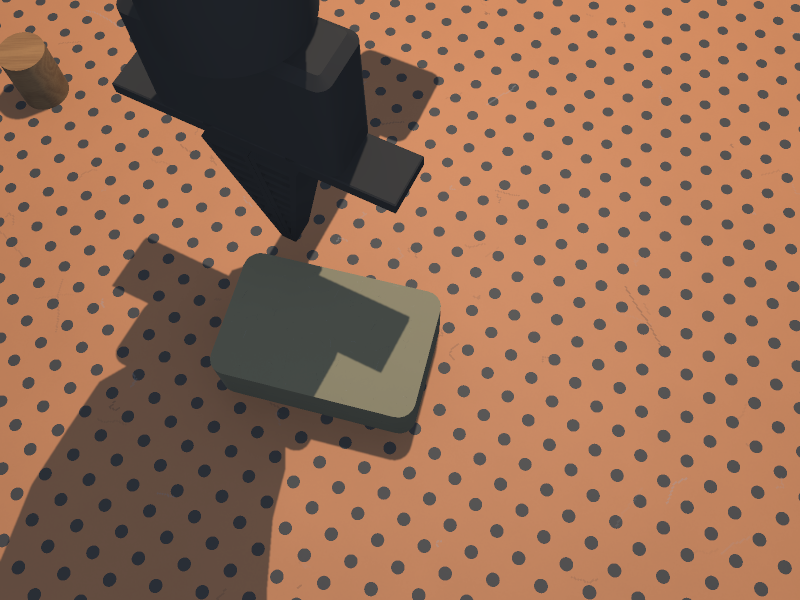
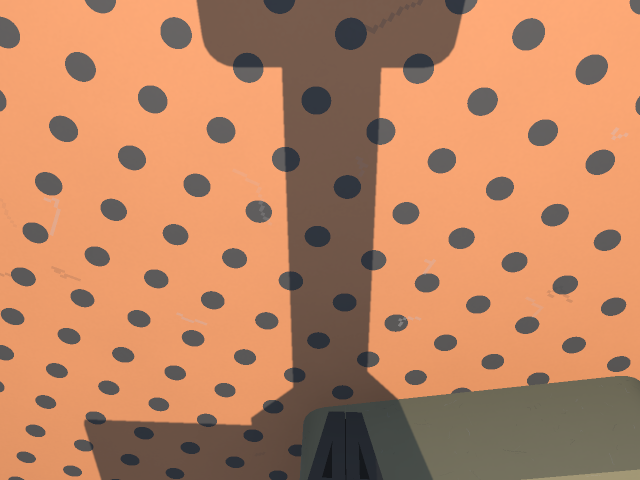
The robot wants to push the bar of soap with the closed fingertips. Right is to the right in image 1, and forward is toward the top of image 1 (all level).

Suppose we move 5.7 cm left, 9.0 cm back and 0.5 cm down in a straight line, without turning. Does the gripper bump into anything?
Yes
